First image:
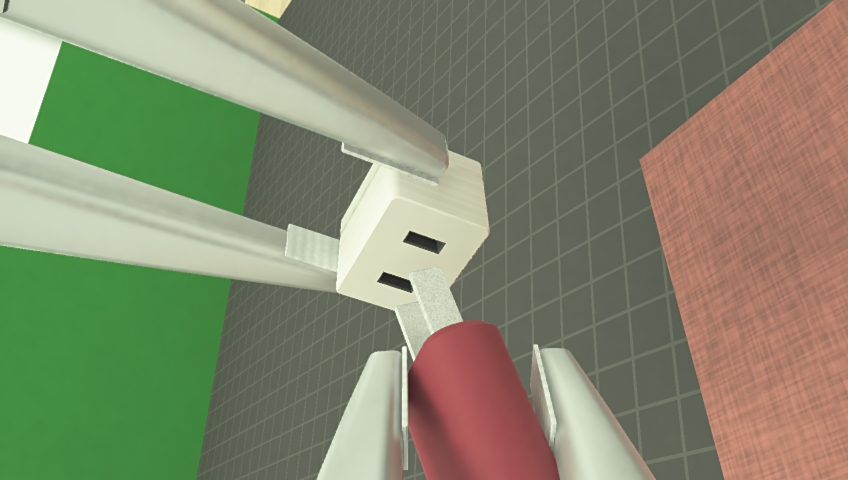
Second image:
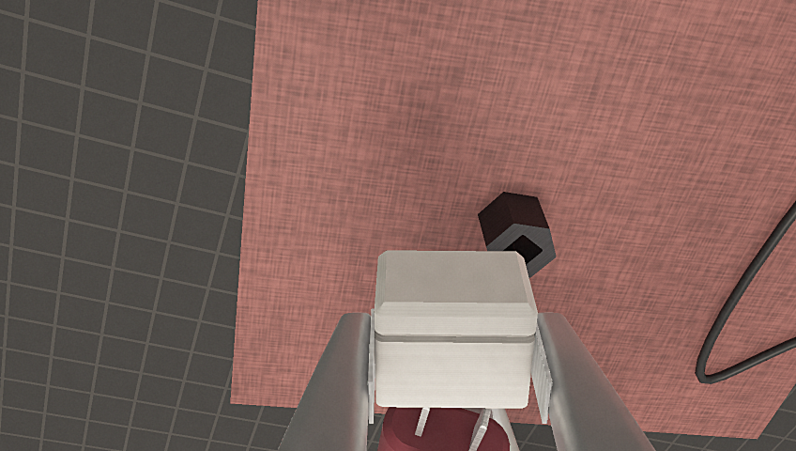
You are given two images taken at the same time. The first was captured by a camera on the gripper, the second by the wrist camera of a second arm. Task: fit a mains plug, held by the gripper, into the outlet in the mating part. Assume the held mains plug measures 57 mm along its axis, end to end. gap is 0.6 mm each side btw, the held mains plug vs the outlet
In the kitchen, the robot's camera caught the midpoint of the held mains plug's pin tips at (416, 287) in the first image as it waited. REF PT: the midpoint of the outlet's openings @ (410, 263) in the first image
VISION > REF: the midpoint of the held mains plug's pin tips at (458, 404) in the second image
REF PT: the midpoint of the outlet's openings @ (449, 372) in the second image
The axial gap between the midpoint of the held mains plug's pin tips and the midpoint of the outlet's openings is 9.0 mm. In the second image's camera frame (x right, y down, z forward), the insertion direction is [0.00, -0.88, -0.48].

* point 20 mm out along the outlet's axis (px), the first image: (412, 336)
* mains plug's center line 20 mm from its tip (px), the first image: (451, 378)
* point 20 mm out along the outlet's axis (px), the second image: (446, 442)
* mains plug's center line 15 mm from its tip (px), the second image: (447, 432)
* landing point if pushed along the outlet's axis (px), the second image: (460, 372)
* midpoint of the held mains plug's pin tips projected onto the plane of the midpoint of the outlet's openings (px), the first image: (415, 256)
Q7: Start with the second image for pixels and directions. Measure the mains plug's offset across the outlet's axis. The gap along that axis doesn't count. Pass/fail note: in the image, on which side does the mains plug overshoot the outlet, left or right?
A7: Right
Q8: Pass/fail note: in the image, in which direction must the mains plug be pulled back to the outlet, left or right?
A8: Left
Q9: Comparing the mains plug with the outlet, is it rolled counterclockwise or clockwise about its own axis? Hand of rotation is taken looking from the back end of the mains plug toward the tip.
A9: counterclockwise
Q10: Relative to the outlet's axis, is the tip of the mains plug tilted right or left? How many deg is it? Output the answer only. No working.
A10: 7.8 degrees right
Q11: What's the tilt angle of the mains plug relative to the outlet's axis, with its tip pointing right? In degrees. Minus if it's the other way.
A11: +7.8
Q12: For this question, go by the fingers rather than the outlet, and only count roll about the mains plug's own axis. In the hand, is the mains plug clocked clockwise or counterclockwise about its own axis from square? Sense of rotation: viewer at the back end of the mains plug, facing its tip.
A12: clockwise
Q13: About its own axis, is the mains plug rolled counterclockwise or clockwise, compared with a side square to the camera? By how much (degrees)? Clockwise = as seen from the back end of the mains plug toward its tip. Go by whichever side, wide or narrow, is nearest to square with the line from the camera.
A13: 5.5 degrees clockwise
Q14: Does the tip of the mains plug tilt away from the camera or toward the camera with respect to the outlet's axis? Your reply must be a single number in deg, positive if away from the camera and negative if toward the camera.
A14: -22.9
